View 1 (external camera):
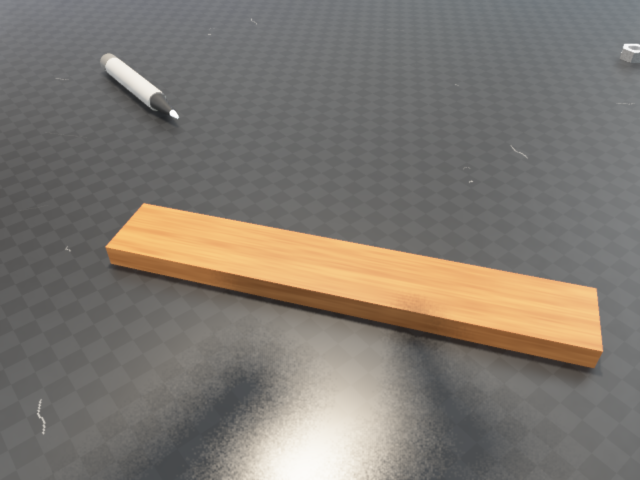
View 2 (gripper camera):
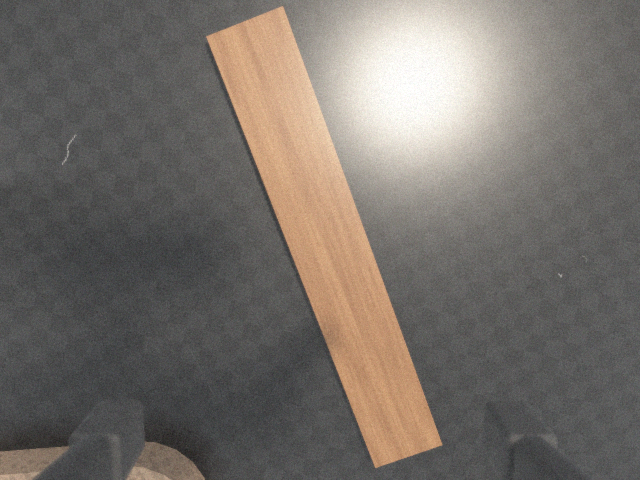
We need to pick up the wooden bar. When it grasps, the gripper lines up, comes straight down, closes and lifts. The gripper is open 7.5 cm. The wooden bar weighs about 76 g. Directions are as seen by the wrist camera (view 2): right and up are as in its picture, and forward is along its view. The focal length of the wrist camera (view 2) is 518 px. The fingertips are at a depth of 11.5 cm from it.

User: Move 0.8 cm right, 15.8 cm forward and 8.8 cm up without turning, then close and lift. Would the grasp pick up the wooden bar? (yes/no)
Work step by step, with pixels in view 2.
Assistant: Open fingertips: (260, 151) and (402, 152)
Their height above the table: 0.7 cm
Way in: a finger hits the wooden bar at (257, 140).
Answer: no

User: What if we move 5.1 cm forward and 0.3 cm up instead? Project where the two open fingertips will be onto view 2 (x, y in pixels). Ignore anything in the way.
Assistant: (198, 360) and (433, 360)

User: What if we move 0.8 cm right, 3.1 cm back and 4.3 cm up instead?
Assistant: (131, 223) and (595, 225)

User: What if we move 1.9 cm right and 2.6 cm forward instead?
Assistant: (247, 390) and (523, 391)

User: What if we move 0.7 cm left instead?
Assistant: (113, 423) and (451, 424)
